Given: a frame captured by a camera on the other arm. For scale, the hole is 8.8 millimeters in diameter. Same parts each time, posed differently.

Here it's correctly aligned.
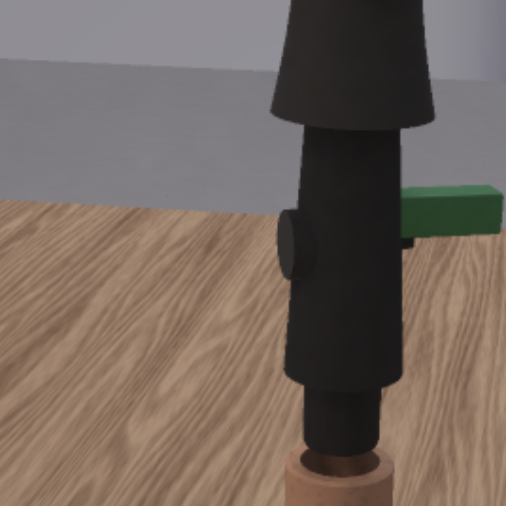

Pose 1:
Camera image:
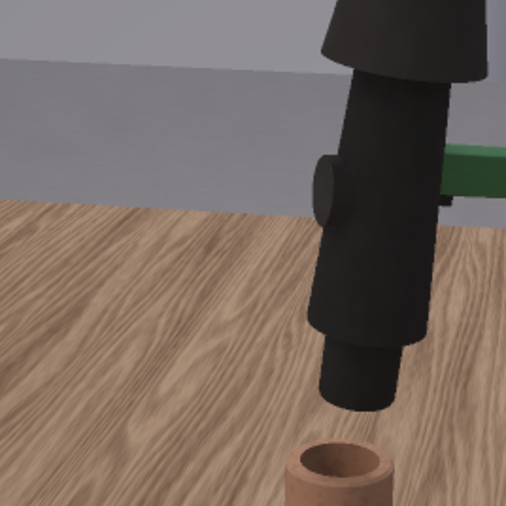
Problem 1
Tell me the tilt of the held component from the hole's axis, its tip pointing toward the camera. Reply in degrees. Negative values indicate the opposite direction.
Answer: -2

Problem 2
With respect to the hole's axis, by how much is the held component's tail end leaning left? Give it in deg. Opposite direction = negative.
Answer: -5

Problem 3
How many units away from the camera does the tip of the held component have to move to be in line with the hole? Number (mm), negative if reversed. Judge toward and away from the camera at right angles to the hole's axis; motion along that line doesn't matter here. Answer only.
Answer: 0.2

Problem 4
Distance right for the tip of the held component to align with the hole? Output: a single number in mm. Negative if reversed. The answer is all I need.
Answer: -1.5
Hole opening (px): (340, 459)
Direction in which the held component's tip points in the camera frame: [-0.14, 0.91, 0.40]
